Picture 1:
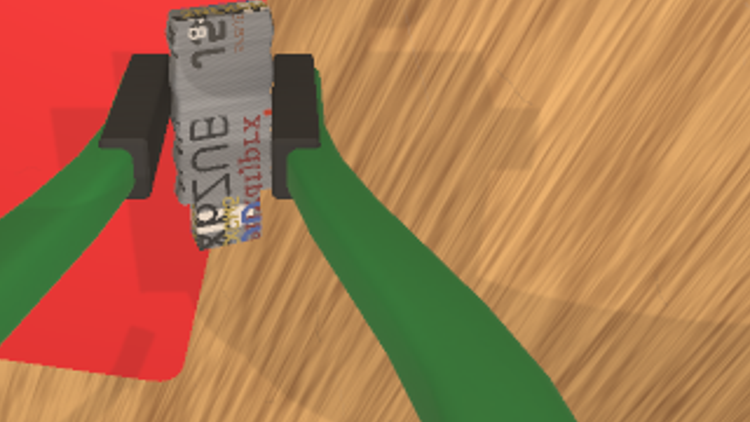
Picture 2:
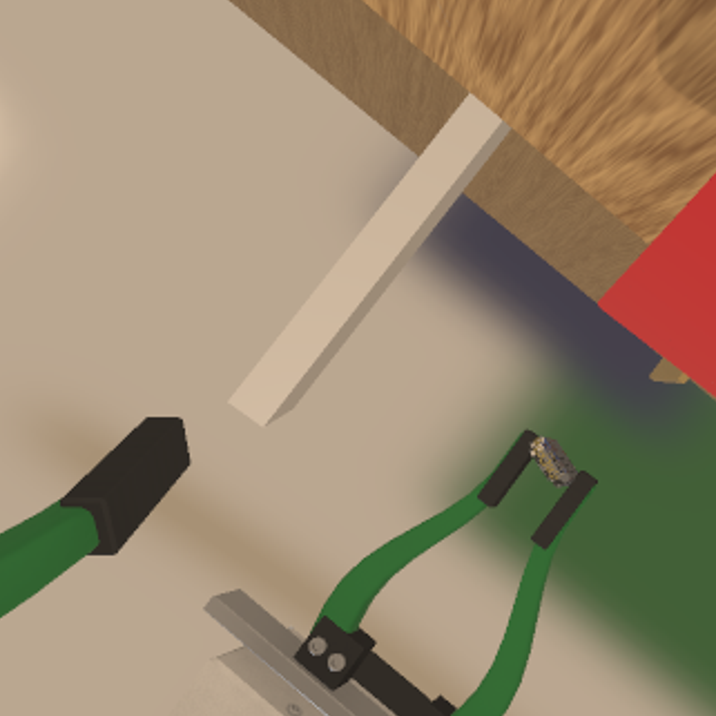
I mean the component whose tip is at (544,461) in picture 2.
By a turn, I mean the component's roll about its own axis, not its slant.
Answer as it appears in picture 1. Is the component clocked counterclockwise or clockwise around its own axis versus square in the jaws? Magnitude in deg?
Counterclockwise, 20°
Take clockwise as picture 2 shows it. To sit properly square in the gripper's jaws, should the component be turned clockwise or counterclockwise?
Counterclockwise
